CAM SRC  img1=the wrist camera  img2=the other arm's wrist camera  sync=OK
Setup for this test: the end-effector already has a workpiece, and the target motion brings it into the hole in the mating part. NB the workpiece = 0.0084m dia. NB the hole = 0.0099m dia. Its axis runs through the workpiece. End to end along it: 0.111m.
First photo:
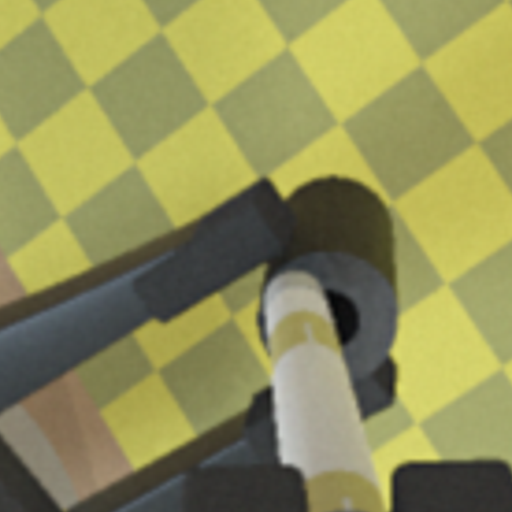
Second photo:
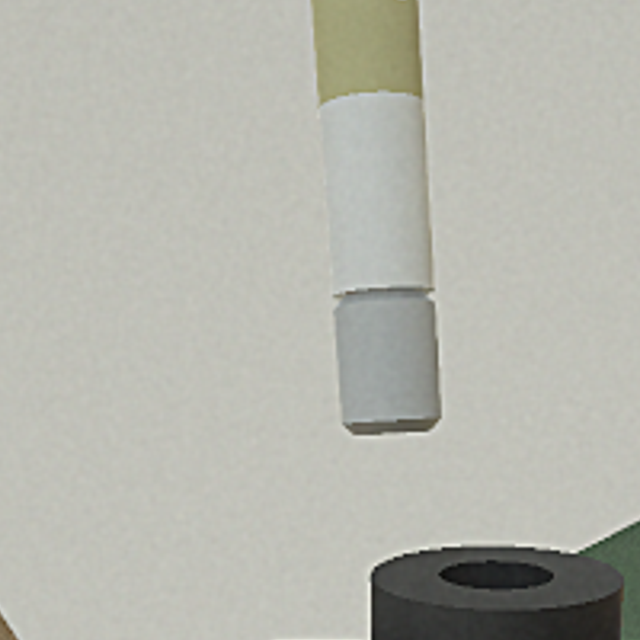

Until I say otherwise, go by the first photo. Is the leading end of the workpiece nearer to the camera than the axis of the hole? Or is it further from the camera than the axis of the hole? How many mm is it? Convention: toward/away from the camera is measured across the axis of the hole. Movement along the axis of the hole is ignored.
nearer, 7.3 mm
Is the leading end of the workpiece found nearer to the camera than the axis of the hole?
yes
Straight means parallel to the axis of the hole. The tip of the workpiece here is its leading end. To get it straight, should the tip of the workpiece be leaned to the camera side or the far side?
Lean it 8.1° to the camera side.
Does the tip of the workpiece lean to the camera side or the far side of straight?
It leans to the far side, by 8.1°.
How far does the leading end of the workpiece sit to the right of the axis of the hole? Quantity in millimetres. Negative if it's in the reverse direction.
-5.1
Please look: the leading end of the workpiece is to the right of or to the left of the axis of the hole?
left
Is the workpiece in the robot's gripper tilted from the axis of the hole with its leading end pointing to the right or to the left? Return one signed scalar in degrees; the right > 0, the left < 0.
-4.2
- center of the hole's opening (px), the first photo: [327, 320]
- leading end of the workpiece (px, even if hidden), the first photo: [294, 299]
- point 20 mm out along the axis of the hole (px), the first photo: [324, 372]
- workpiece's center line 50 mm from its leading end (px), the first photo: [314, 399]
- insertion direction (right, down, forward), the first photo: [0.08, -0.46, 0.88]
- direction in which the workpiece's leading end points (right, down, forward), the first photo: [0.00, -0.34, 0.94]
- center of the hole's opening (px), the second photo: [496, 574]
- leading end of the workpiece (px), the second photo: [392, 433]
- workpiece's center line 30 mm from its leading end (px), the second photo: [367, 43]
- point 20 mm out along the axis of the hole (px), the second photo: [502, 332]
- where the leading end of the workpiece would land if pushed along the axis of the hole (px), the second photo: [392, 573]
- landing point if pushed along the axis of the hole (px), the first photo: [297, 271]
